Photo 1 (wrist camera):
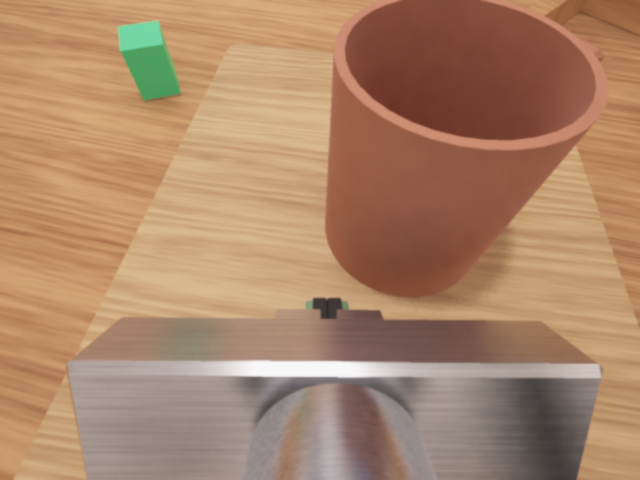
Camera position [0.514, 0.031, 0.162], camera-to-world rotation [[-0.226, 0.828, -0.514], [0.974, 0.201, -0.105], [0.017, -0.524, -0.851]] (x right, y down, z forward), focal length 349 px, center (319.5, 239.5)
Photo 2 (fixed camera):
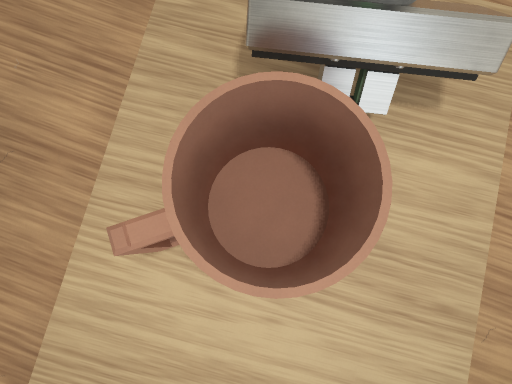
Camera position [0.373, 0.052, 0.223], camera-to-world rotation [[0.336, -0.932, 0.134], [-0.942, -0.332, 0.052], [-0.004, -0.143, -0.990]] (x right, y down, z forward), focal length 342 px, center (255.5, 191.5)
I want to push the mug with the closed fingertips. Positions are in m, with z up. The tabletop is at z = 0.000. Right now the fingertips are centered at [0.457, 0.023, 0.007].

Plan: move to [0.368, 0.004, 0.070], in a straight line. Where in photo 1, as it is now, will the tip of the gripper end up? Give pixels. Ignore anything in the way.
[332, 67]

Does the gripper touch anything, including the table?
Yes

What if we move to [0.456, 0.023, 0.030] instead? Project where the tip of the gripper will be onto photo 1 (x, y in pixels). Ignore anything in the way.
[328, 289]
